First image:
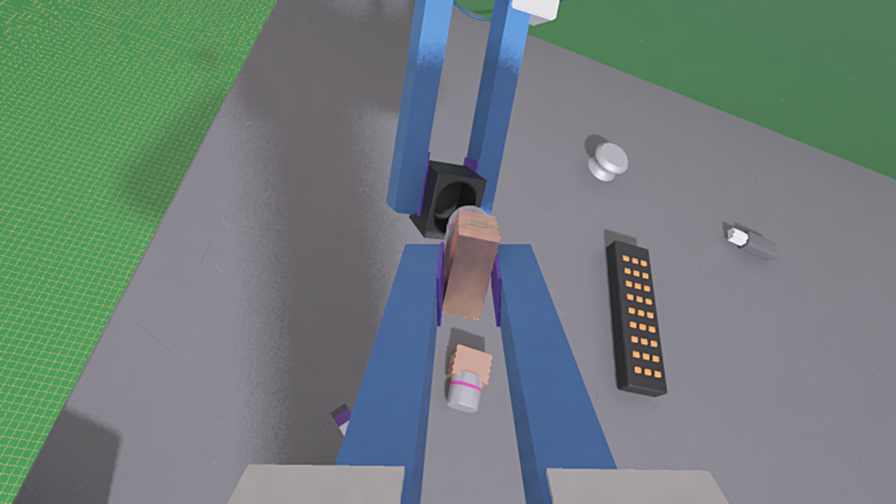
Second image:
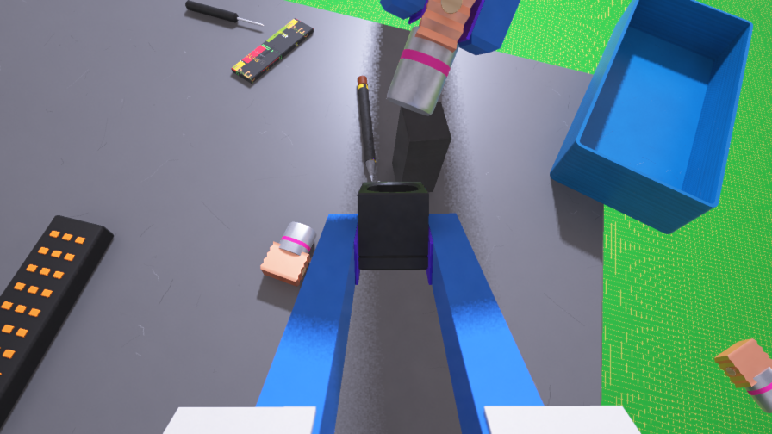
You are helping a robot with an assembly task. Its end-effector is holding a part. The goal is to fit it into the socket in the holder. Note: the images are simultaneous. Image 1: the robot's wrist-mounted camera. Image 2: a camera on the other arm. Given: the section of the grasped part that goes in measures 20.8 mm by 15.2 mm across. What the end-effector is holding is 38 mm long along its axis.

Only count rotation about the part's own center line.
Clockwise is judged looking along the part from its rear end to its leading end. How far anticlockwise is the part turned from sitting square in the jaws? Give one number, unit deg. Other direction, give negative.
-12
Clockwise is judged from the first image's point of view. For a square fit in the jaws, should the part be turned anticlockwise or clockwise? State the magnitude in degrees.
anticlockwise, 12°
